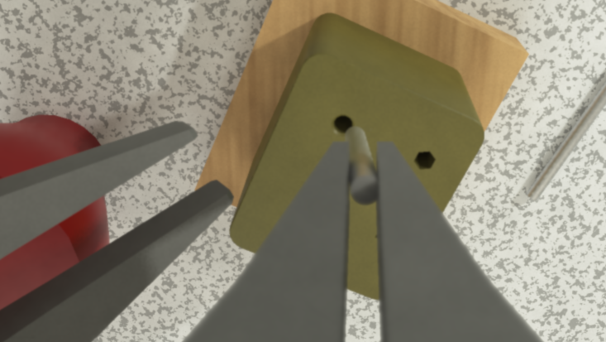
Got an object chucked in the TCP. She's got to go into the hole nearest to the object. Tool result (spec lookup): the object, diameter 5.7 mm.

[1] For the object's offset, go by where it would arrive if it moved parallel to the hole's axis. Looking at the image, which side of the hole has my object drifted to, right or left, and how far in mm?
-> Right, 3.7 mm

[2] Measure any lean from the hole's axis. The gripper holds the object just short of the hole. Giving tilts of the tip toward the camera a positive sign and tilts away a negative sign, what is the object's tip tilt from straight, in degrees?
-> -14°

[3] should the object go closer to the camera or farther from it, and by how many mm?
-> farther from the camera, 3.9 mm

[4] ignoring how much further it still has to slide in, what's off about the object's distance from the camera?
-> it's too close

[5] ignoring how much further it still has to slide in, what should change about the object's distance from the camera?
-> make it farther

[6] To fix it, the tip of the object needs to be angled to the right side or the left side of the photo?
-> It needs to be angled to the right side.
